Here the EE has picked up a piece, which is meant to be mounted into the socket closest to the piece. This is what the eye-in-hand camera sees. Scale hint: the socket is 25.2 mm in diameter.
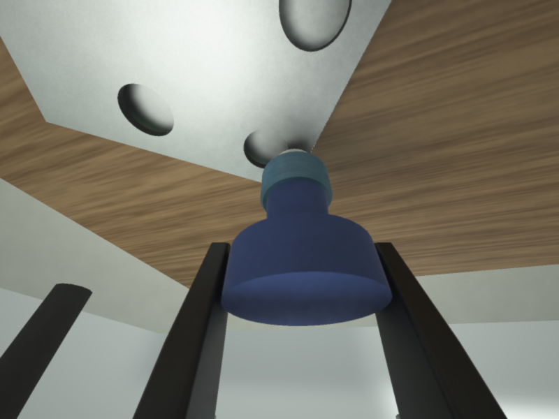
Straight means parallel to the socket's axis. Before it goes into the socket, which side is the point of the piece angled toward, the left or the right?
It's angled toward the left.
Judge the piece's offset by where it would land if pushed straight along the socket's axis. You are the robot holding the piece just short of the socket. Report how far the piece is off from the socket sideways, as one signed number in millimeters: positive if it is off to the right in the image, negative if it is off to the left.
+16.1 mm
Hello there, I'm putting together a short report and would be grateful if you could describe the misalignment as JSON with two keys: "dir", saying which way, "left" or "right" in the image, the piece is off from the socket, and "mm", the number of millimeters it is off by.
{"dir": "right", "mm": 16.1}
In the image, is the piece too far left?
No
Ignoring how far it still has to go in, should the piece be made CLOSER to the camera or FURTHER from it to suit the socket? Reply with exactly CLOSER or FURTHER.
CLOSER
